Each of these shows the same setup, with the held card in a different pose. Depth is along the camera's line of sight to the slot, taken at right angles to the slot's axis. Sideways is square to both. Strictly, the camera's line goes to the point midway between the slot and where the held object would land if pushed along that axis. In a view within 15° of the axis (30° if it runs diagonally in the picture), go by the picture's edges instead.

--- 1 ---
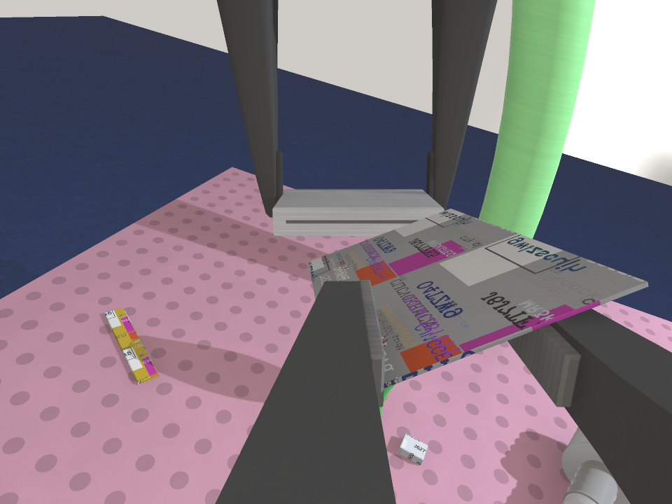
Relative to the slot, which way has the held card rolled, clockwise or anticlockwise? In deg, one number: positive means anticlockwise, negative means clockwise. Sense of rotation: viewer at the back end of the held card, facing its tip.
19

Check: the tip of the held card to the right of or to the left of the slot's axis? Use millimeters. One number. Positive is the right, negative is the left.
7

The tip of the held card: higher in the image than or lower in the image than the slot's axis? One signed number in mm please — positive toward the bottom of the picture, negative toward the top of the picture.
2
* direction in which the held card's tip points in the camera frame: [-0.11, -0.23, 0.97]

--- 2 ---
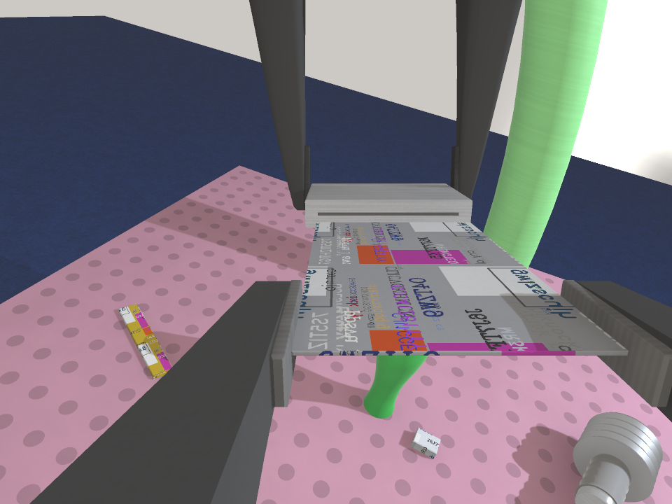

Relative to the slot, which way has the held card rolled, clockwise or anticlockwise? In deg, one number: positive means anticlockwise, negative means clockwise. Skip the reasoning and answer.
0

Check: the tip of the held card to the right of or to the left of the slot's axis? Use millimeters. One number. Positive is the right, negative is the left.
0

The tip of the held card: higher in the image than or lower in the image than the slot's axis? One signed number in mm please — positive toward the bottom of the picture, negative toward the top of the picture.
0
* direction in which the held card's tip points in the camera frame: [0.00, -0.30, 0.95]

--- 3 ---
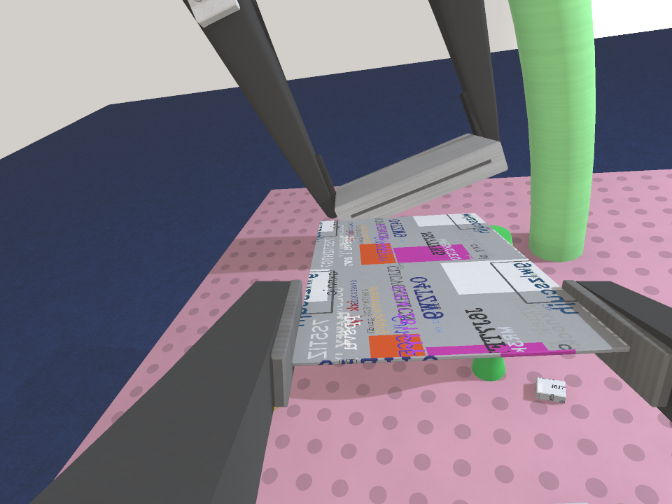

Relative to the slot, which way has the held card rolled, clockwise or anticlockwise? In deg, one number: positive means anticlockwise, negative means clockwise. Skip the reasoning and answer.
-19

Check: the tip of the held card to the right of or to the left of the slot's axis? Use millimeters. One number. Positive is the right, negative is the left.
-9

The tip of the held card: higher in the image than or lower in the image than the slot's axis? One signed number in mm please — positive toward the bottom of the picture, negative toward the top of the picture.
8
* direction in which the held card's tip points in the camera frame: [0.02, -0.33, 0.95]

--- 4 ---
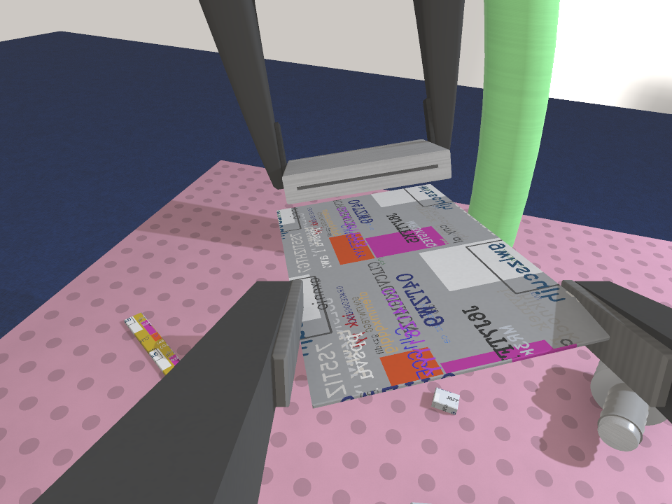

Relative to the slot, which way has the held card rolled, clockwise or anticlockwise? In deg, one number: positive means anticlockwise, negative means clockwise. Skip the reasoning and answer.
-2

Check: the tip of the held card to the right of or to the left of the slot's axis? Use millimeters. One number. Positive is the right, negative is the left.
-6

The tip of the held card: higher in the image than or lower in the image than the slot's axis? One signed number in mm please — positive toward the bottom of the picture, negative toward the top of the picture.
4
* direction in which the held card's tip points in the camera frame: [-0.19, -0.43, 0.88]

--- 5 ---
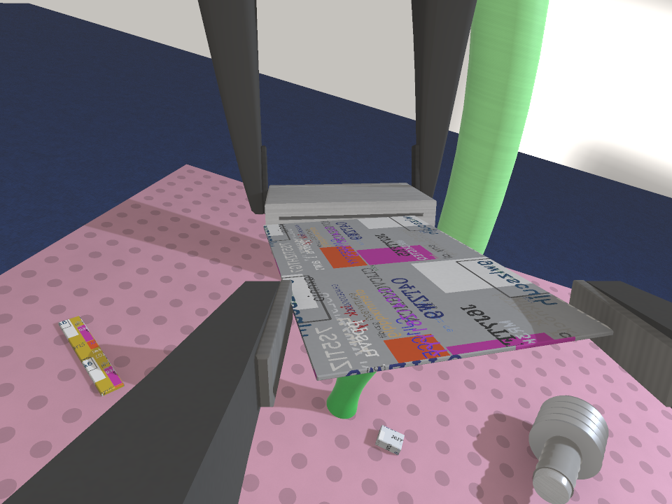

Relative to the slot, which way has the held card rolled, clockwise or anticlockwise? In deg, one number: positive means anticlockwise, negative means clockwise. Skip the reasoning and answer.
0

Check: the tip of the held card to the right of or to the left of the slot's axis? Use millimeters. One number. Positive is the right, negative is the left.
-4

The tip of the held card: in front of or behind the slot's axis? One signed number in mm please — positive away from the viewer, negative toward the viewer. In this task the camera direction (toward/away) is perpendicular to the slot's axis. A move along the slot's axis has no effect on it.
-4
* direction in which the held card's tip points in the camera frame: [-0.25, -0.31, 0.92]

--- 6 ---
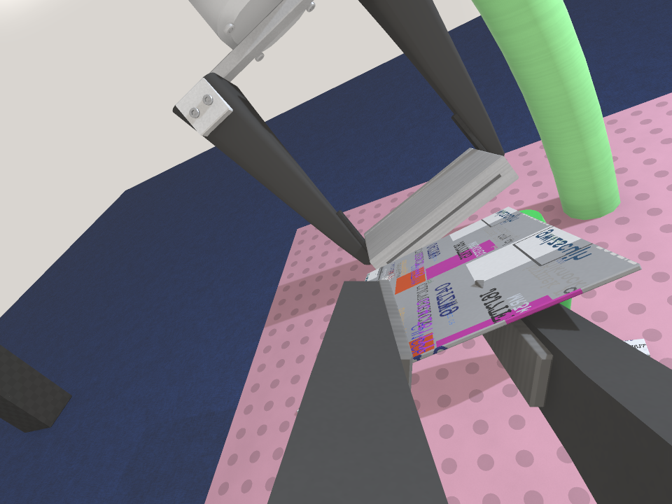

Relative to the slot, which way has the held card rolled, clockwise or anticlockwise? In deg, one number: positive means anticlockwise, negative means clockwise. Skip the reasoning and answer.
-12

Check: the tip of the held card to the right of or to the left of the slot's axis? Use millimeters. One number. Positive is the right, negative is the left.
-6

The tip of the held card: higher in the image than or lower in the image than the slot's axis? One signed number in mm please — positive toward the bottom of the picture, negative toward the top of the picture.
4
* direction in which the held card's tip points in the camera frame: [0.17, -0.19, 0.97]
